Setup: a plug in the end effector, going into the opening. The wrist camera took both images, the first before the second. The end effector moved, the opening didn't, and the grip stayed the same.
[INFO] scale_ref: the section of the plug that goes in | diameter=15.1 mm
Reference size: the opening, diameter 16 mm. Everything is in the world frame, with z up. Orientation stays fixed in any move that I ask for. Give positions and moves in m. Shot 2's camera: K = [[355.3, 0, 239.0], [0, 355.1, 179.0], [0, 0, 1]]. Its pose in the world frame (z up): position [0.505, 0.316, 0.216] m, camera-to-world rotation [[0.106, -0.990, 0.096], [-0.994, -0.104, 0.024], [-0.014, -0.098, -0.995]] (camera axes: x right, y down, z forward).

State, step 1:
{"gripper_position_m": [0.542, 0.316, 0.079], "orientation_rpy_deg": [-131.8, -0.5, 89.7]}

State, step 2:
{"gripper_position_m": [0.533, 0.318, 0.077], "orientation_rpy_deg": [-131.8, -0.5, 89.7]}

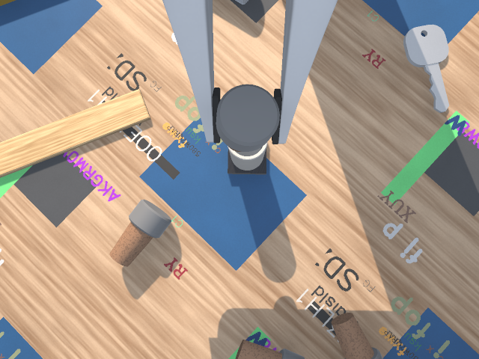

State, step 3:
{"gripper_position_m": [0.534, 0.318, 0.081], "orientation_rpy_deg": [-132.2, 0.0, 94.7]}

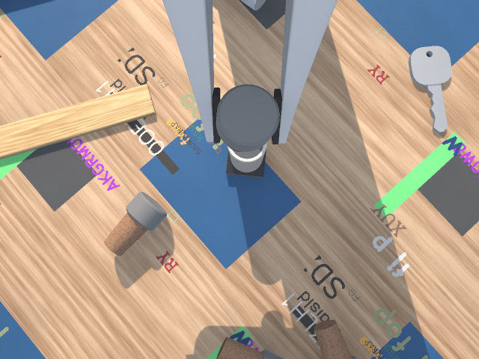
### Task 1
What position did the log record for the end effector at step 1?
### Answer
[0.542, 0.316, 0.079]

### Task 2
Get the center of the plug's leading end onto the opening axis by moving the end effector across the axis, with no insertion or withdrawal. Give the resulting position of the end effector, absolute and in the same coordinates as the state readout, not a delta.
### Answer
[0.536, 0.315, 0.081]
